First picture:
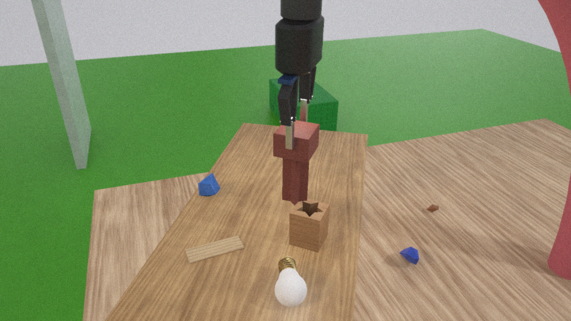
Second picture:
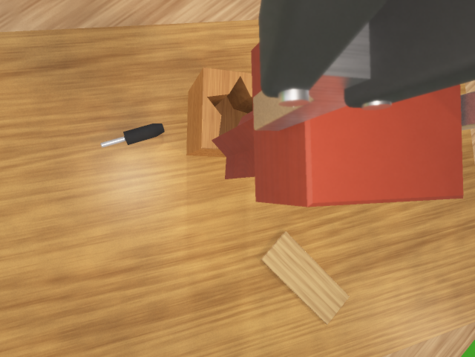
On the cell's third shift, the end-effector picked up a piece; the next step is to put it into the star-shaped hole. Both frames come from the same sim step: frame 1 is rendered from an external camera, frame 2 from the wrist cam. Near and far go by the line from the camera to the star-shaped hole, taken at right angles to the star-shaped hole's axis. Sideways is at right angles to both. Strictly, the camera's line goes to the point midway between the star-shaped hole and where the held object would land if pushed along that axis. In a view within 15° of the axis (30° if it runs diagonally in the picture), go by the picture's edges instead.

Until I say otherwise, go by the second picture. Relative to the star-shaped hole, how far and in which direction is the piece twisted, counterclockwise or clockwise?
It's twisted 3° counterclockwise.
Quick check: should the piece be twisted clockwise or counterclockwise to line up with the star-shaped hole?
clockwise
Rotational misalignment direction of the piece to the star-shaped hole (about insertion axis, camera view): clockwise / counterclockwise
counterclockwise
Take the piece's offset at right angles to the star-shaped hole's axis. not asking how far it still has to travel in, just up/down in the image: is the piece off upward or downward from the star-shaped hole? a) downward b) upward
a
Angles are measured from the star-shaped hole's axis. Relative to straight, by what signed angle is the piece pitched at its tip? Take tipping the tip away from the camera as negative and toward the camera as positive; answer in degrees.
+2°
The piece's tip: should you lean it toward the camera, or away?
away
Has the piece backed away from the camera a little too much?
No
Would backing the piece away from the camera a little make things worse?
No
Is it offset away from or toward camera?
Toward
